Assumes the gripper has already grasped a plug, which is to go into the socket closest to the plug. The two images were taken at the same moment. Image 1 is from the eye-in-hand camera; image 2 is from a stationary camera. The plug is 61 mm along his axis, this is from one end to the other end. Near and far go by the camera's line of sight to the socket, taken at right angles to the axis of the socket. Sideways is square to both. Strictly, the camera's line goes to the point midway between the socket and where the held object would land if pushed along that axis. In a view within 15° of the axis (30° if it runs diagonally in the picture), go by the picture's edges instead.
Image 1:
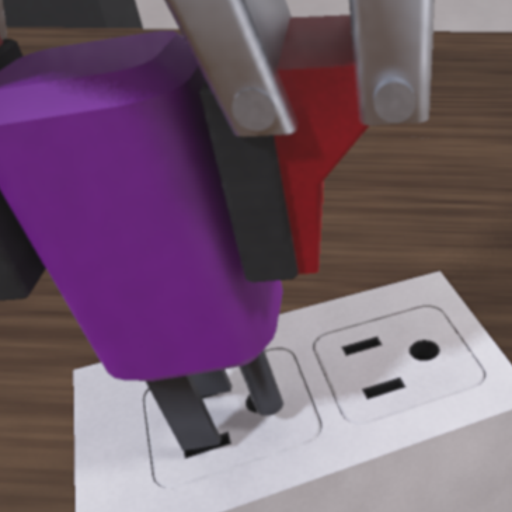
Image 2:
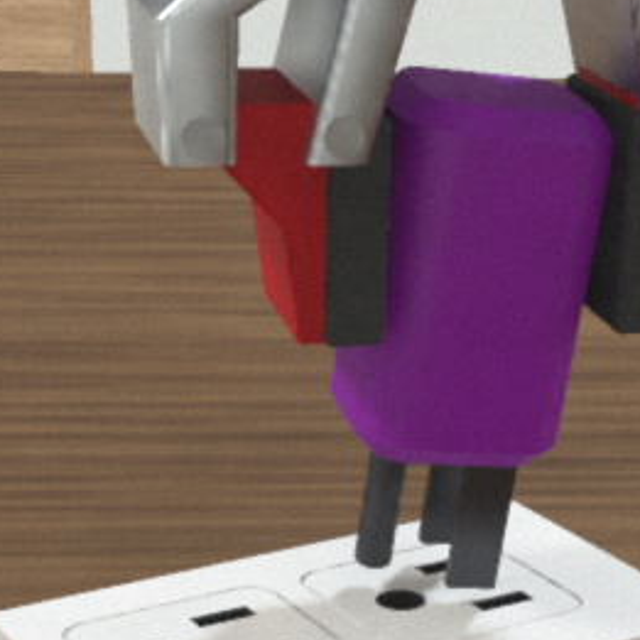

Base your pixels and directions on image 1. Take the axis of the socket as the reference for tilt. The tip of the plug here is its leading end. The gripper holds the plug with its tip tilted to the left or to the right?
The tip is tilted to the right.
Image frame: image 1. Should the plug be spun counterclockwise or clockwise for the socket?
Counterclockwise
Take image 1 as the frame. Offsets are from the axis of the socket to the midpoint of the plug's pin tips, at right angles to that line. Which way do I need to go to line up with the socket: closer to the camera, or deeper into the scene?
Deeper into the scene.
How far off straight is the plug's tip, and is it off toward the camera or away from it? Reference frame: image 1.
5°, toward the camera
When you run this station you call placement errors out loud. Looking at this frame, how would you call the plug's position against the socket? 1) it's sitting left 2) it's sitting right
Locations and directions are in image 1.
2
